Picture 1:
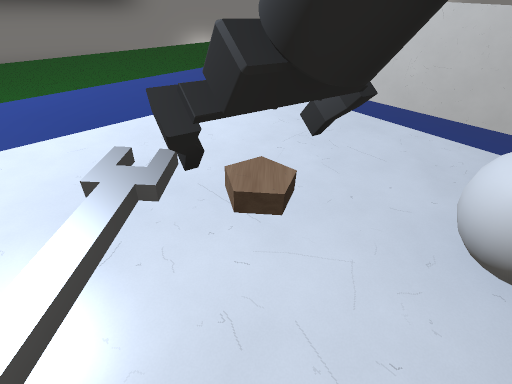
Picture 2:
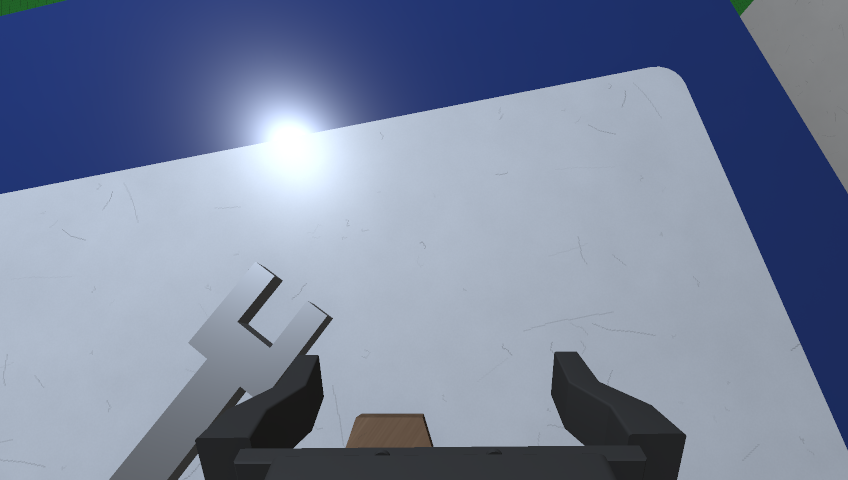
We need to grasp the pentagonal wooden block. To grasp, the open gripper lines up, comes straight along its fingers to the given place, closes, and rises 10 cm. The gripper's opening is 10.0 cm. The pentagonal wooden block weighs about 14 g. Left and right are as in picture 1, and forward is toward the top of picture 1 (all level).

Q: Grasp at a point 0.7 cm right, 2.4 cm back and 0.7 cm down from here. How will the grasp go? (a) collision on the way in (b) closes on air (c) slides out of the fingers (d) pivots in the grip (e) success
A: e
